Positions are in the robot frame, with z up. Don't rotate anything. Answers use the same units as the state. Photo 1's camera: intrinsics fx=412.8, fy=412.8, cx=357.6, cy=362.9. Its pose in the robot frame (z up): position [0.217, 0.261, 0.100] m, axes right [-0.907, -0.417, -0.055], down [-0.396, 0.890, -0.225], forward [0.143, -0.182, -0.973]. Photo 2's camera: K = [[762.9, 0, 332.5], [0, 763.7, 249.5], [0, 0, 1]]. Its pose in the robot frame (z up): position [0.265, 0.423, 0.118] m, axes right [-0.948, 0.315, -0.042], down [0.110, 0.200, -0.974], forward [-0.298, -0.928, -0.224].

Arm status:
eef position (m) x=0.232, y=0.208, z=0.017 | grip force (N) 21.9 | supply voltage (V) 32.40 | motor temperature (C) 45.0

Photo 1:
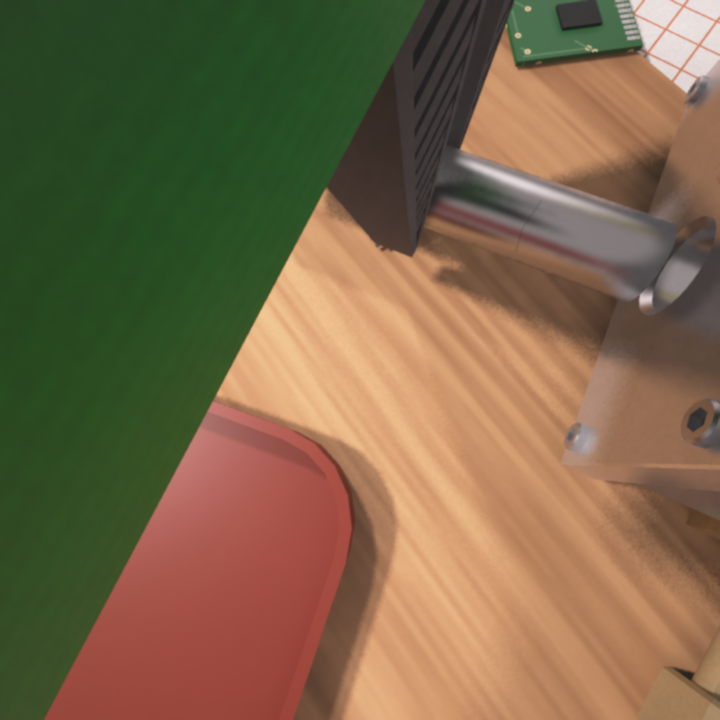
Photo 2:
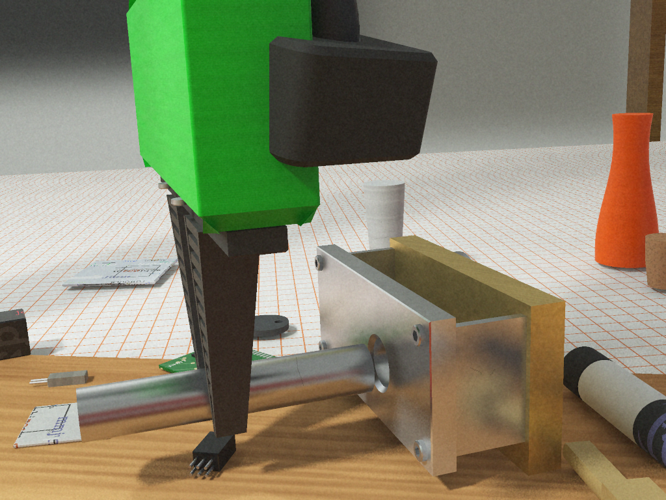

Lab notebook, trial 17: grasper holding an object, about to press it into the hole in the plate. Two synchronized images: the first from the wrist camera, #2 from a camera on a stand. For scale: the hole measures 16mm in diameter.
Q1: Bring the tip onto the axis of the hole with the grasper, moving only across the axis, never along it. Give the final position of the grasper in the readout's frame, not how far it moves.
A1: x=0.232, y=0.207, z=0.018
